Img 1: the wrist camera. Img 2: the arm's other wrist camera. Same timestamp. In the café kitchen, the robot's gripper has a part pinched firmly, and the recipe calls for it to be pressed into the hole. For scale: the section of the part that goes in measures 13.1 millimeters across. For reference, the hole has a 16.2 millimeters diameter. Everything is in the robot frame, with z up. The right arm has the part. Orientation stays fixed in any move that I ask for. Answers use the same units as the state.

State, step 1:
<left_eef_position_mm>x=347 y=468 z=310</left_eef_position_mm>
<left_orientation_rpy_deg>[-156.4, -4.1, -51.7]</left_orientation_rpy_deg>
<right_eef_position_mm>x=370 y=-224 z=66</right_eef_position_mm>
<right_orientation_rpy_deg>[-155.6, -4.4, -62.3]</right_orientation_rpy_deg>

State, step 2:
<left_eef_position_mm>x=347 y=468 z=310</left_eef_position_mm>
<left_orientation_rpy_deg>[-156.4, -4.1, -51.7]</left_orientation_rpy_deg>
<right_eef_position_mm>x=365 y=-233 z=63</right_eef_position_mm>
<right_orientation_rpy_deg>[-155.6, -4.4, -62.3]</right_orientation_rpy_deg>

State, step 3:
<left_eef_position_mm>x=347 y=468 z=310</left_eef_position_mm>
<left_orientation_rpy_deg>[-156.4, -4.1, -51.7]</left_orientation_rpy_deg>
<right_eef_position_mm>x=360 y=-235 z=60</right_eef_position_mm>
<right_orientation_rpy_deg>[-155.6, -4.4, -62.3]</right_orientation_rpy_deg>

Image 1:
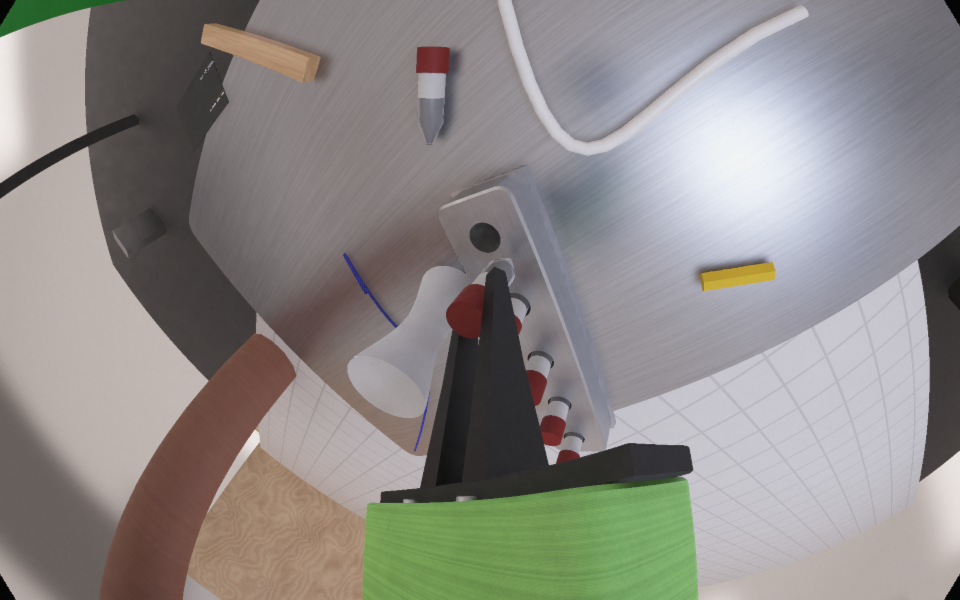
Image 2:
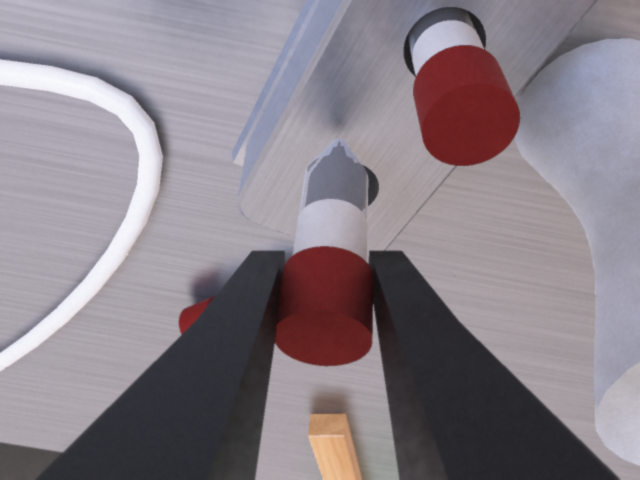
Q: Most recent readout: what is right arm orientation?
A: [-155.6, -4.4, -62.3]

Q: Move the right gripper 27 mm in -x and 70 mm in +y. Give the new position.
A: x=333 y=-165 z=60

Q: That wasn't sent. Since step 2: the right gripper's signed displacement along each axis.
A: x=-5 y=-2 z=-3
